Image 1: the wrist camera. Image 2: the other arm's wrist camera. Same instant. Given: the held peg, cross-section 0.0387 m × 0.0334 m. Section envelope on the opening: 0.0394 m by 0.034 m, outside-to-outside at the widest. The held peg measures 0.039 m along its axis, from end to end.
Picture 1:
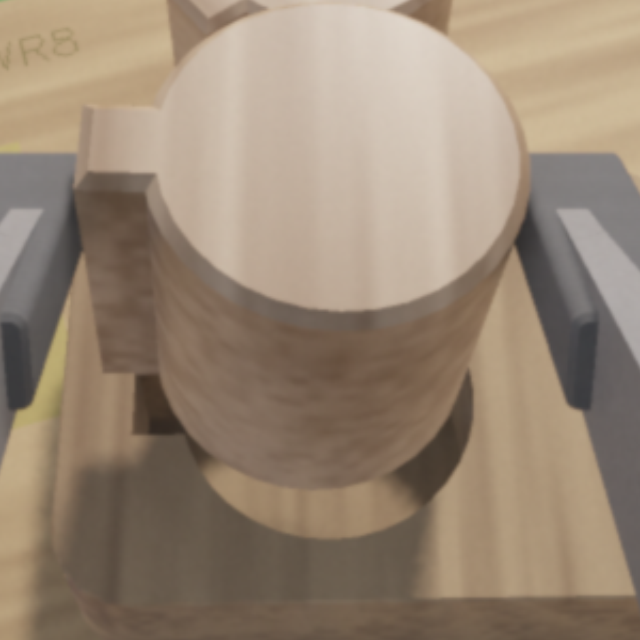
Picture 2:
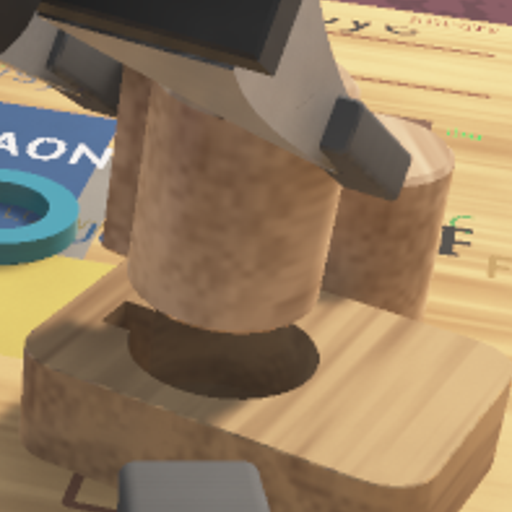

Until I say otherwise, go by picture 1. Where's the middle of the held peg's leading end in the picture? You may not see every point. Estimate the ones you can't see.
(310, 345)

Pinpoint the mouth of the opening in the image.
(327, 394)

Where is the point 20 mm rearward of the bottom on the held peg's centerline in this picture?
(322, 256)

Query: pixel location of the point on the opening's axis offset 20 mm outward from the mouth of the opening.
(330, 314)

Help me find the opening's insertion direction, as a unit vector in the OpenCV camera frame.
[0.00, 0.56, 0.83]

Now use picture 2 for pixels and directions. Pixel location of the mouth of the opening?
(223, 348)

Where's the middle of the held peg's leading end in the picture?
(221, 284)

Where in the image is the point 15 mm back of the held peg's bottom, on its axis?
(234, 208)

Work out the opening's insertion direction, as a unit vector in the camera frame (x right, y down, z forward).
[-0.06, 0.82, 0.57]

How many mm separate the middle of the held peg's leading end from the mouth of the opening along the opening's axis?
12 mm

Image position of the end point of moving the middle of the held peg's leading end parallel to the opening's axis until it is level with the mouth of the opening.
(214, 343)

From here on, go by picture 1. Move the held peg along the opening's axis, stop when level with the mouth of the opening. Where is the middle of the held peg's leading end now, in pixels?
(309, 390)

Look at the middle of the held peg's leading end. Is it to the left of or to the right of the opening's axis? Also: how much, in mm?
2 mm left

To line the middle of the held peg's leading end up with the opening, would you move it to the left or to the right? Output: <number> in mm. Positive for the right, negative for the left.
2

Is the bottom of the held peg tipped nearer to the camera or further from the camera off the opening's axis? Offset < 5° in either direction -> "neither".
neither

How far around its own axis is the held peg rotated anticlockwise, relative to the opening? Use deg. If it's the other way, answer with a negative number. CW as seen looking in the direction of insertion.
-1

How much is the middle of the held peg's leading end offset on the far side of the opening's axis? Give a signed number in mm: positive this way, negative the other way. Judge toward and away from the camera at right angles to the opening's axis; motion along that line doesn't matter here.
0

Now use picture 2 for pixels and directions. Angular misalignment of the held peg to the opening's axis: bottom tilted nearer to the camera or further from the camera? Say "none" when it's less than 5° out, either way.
none

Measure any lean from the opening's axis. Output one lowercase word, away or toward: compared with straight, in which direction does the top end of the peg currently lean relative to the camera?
toward

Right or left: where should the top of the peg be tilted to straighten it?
left
